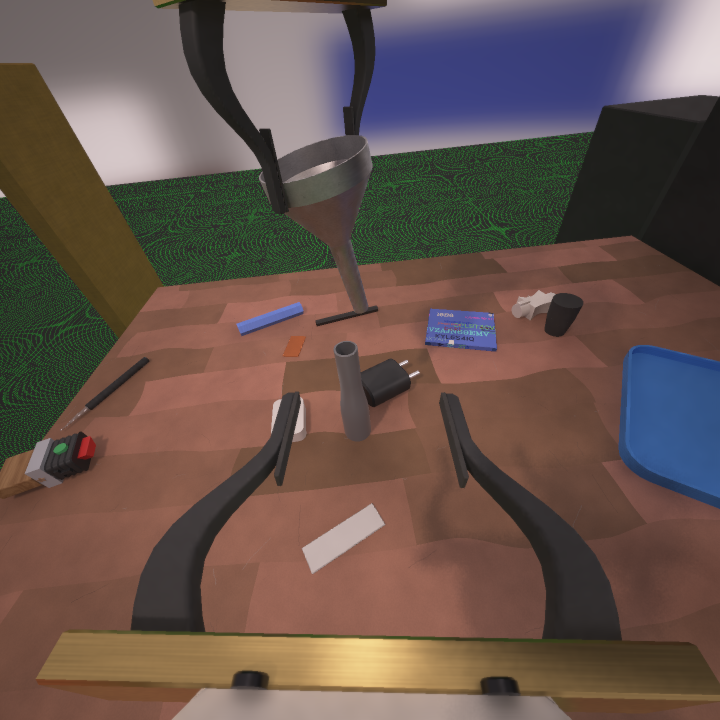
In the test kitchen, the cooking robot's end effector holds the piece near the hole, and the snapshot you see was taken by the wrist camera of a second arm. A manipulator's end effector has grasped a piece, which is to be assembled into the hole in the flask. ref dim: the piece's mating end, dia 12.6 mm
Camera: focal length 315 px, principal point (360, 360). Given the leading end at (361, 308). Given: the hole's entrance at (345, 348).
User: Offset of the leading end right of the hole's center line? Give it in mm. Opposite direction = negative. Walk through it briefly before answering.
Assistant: Leading end at (361, 308), hole at (345, 348)
Gap along the axis ≈ 27.2 mm
Pushed straight in, it lands at (364, 339)
Its miss has a component of 19.6 px right
Scale that way ≈ 1.4 px/mm
Offset = 19.6 / 1.4 = 14.0 mm
Answer: 14.0
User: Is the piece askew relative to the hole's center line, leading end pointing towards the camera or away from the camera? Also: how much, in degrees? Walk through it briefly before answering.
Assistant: Leading end at (361, 308)
50 mm back along its center line: (338, 238)
If it were straight, that would be at (354, 233)
The difference has a component of 2.0 px towards the camera
At about 0.73 px/mm, that's 2.0 / 0.73 = 2.7 mm
Its top leans asin(2.7 / 50) = 3° that way, so its leading end points away from the camera
Answer: away, 3 deg
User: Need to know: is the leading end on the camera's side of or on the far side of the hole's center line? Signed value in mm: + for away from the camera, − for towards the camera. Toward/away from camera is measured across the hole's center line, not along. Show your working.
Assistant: Leading end at (361, 308), hole at (345, 348)
Gap along the axis ≈ 27.2 mm
Pushed straight in, it lands at (364, 339)
Its miss has a component of 6.3 px away from the camera
Scale that way ≈ 0.91 px/mm
Offset = 6.3 / 0.91 = 6.9 mm
Answer: 6.9
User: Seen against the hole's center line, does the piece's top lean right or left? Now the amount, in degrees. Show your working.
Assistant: Leading end at (361, 308)
50 mm back along its center line: (338, 238)
If it were straight, that would be at (354, 233)
The difference has a component of 16.2 px left
At about 1.81 px/mm, that's 16.2 / 1.81 = 9.0 mm
Its top leans asin(9.0 / 50) = 10° that way, so its leading end points right
Answer: left, 10 deg
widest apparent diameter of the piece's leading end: 15 px
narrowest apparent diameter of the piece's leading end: 9 px
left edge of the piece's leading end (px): (353, 310)
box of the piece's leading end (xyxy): [353, 303, 368, 313]
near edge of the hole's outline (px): (346, 355)
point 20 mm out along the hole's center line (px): (342, 325)
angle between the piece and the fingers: 11 deg
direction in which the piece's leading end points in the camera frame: [0.25, 0.65, 0.72]
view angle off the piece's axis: 53 deg
